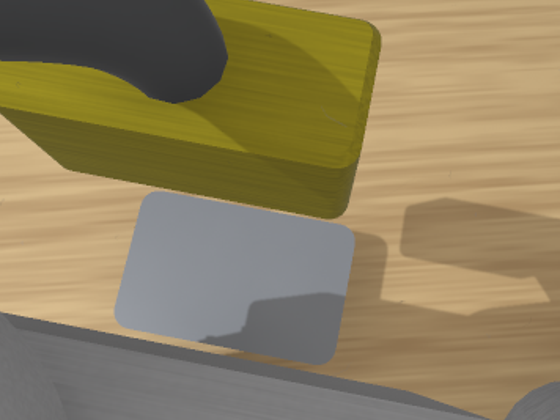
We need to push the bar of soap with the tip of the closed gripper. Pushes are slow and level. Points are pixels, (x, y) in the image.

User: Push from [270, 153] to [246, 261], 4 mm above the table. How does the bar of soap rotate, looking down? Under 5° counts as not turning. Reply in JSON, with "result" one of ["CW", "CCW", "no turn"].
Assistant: {"result": "no turn"}
